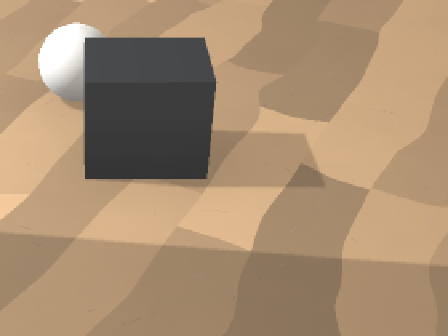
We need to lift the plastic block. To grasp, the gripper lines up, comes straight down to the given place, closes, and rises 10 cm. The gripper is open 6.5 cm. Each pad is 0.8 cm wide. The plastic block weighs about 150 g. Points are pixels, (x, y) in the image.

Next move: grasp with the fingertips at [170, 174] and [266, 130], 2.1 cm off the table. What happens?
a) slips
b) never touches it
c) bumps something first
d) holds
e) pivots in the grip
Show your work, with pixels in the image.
Way in: clear.
Between the pads: nothing. They close 0.4 cm to the side of it.
Answer: b
